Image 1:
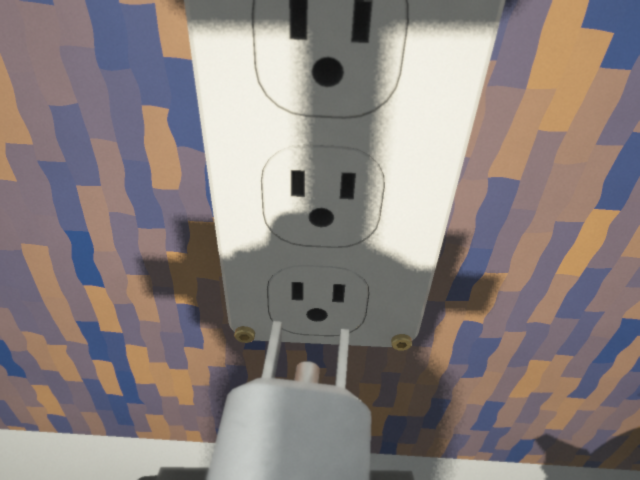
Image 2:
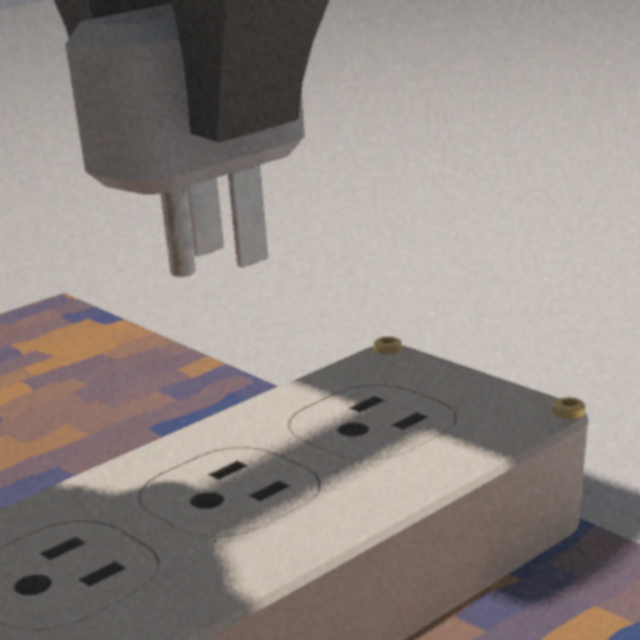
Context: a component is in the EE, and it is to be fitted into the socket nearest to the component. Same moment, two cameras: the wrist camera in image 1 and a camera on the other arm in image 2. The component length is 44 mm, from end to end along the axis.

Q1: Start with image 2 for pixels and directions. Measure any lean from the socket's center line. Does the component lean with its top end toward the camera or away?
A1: away
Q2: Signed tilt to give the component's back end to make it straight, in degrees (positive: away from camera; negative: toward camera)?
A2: -3°
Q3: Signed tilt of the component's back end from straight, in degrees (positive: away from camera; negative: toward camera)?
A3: +3°
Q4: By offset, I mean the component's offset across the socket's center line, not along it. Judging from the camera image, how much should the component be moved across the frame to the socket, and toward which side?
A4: 1 mm toward the right
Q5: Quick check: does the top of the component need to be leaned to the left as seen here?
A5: No.
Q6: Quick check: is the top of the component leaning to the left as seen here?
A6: Yes.
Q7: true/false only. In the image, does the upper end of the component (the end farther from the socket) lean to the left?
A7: true
